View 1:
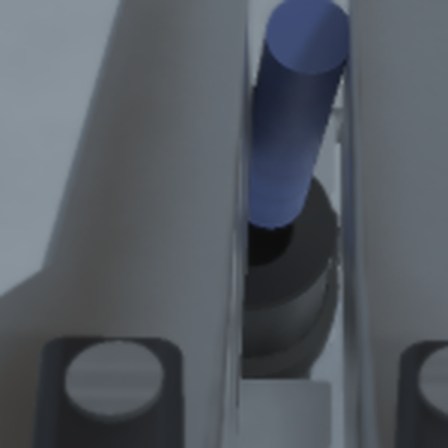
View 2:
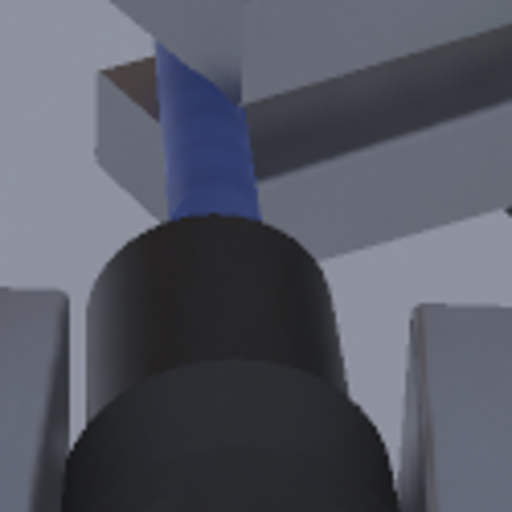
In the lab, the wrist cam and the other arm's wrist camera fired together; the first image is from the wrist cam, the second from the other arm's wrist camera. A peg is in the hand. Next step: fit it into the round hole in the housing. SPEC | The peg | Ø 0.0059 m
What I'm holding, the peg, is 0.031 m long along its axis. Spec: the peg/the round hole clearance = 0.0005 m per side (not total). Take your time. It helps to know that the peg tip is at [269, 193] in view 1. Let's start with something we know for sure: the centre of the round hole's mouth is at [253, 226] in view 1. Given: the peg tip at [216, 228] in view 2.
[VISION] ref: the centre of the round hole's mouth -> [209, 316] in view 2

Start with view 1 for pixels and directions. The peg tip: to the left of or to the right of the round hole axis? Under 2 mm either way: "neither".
neither
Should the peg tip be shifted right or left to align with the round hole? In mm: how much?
Left, 1.1 mm
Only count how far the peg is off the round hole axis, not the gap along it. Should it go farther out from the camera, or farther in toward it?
Farther out from the camera, 1.0 mm.
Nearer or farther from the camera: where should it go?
farther
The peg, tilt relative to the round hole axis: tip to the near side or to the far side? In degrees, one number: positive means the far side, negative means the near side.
0
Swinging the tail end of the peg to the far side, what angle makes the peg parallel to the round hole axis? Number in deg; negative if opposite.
0
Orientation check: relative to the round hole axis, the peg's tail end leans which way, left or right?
Right
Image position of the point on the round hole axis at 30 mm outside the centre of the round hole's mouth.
[265, 91]
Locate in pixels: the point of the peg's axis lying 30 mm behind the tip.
[308, 39]
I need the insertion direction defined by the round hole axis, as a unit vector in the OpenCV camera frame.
[-0.08, 0.53, 0.85]
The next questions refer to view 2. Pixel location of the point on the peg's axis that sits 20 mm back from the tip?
[199, 91]
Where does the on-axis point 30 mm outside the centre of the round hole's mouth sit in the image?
[186, 76]
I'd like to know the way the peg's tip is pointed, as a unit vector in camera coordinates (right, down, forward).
[0.10, 0.42, -0.90]
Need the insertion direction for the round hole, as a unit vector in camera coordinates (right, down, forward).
[0.09, 0.47, -0.88]
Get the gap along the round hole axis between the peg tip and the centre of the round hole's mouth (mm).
11.5 mm
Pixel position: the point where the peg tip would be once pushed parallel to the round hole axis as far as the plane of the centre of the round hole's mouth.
[227, 330]
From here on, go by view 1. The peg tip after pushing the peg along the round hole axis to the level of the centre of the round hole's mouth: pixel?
[265, 238]
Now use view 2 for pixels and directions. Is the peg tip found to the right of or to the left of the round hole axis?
Right
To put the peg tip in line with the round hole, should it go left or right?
Left
